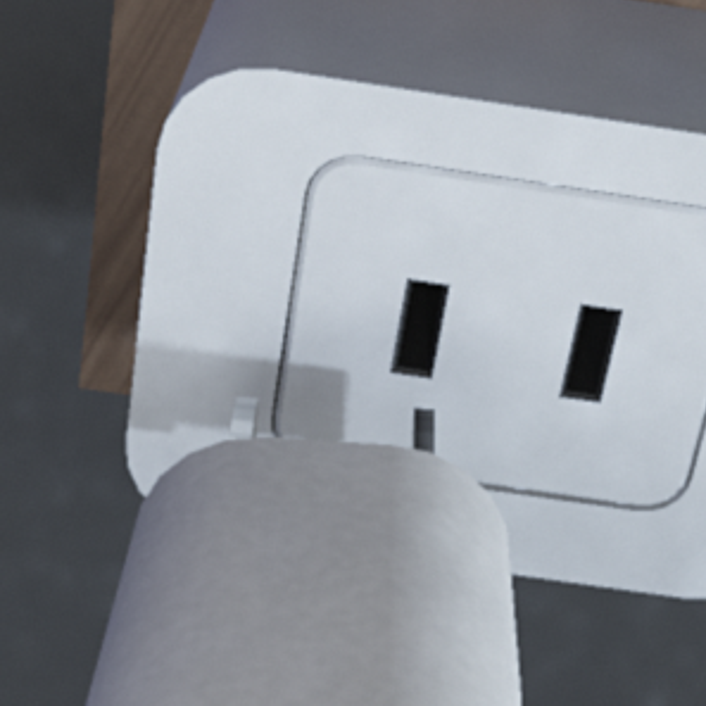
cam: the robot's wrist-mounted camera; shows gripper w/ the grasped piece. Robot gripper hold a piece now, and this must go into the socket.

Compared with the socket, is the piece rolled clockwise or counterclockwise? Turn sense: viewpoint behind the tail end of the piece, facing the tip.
Counterclockwise
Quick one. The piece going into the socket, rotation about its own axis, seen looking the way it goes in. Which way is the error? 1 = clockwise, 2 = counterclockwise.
2
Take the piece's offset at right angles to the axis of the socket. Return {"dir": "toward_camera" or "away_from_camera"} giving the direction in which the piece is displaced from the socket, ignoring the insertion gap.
{"dir": "away_from_camera"}
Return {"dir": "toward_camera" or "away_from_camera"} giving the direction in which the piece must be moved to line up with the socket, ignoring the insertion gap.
{"dir": "toward_camera"}
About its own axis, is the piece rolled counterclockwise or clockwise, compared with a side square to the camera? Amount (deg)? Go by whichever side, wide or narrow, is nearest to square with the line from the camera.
Counterclockwise, 2°
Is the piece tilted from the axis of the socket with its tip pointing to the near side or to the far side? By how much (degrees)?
0°
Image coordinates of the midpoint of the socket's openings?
(505, 341)
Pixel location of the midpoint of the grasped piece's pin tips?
(333, 437)
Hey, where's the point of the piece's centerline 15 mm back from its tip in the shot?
(321, 568)
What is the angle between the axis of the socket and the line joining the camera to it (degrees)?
30°
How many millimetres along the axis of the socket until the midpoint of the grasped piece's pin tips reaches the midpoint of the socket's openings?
3.3 mm
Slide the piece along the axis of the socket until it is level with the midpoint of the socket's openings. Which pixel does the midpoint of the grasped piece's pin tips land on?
(336, 412)
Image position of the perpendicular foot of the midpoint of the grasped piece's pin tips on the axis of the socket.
(507, 365)
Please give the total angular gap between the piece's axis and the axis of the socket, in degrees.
0°
